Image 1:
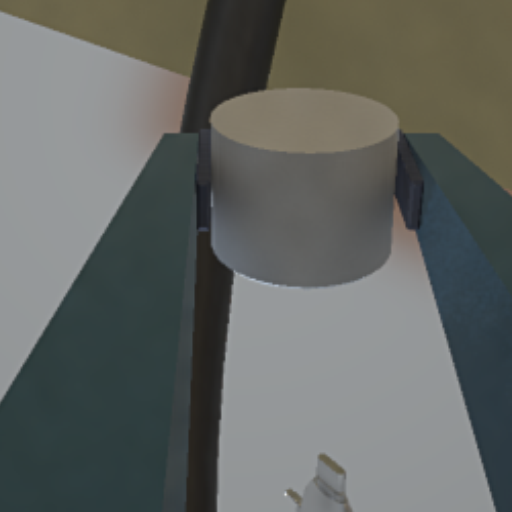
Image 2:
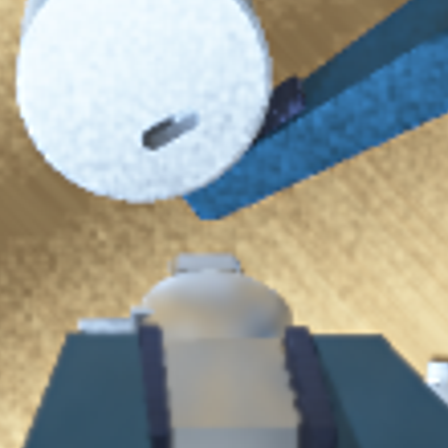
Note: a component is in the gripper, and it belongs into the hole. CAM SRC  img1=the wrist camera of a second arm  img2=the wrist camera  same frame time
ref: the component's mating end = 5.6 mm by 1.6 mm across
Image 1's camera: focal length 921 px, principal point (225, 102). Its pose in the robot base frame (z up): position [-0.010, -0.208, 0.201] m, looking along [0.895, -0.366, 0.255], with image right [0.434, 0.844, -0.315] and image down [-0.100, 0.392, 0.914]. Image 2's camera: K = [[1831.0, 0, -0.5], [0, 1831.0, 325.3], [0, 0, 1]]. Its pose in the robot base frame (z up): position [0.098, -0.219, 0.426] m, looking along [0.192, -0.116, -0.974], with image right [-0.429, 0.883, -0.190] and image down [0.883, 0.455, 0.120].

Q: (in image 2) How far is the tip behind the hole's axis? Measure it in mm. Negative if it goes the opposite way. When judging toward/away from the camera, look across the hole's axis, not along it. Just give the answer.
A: -0.5

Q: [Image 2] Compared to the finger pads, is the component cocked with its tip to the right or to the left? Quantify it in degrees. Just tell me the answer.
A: 0°

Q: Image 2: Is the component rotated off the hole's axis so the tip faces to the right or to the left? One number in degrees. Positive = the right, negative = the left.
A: 0

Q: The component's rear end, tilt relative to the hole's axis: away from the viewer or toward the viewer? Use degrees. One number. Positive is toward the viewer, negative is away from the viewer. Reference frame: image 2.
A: 0

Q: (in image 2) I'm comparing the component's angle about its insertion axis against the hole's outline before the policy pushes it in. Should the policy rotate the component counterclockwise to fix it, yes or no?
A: Yes.

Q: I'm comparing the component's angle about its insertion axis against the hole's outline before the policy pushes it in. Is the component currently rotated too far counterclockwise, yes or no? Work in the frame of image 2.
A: No.

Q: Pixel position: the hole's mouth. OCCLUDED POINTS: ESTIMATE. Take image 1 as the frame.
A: (338, 243)

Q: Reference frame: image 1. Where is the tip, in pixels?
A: (331, 463)

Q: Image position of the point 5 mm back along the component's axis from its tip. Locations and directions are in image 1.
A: (330, 490)

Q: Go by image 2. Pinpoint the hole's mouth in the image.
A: (170, 128)

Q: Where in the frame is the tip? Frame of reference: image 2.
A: (204, 263)

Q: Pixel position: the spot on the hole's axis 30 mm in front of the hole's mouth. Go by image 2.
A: (187, 241)

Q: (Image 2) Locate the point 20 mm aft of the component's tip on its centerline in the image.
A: (222, 372)

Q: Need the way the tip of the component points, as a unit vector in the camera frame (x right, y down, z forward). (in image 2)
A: [0.04, -0.41, 0.91]

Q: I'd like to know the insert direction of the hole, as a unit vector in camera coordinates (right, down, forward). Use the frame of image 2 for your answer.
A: [0.04, -0.41, 0.91]

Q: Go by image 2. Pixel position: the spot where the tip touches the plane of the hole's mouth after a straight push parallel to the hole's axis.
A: (181, 122)

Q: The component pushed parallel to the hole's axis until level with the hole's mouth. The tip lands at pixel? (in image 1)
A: (339, 247)
